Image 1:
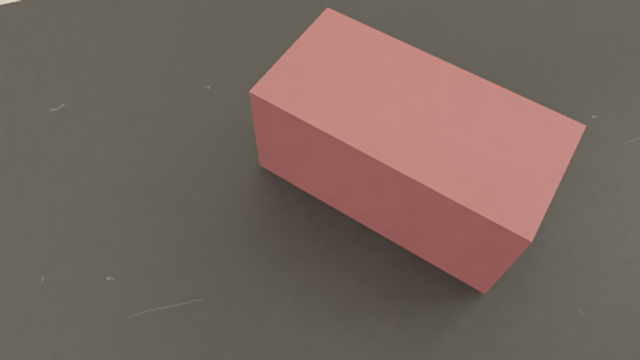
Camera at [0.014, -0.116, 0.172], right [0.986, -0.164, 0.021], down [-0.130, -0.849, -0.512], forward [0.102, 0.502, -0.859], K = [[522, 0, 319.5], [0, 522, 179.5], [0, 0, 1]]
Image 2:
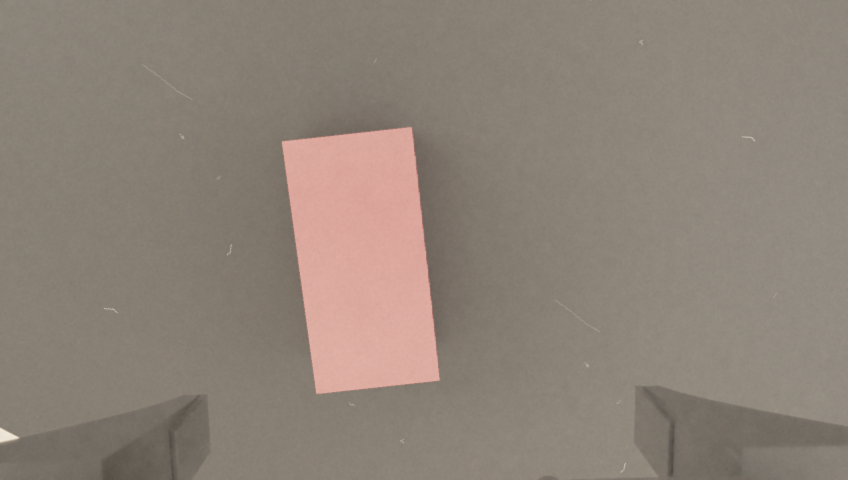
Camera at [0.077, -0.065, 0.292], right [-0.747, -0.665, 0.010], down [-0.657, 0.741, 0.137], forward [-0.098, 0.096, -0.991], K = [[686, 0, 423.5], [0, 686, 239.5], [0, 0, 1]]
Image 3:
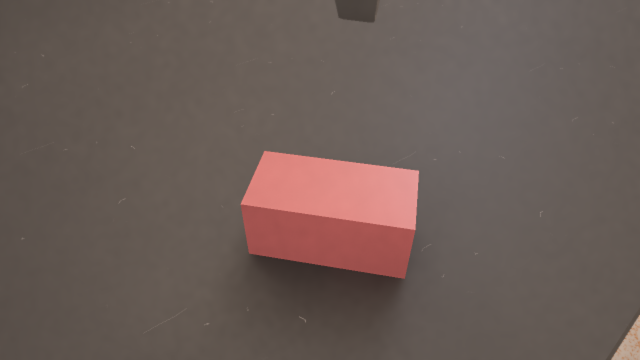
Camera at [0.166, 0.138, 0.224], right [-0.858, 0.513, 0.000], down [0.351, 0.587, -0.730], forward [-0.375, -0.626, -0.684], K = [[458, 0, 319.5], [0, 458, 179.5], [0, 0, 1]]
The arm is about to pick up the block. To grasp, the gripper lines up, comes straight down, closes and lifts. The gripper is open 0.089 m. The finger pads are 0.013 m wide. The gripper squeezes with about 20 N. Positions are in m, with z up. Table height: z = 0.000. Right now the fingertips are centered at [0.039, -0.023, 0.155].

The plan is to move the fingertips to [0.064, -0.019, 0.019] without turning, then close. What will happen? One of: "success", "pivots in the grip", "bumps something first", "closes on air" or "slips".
success
